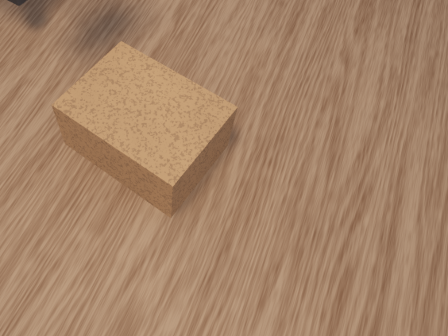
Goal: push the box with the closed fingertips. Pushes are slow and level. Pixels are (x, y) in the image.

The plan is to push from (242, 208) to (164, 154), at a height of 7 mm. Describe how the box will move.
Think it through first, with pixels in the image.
In the image, it goes mostly left.
The center of mass is at (145, 126). Projected to the push's height, it's at (145, 140).
The push's line passes through the center of mass.
Pushing left, through the center of mass, slides it with almost no turn.
Answer: It slides along with almost no turn.
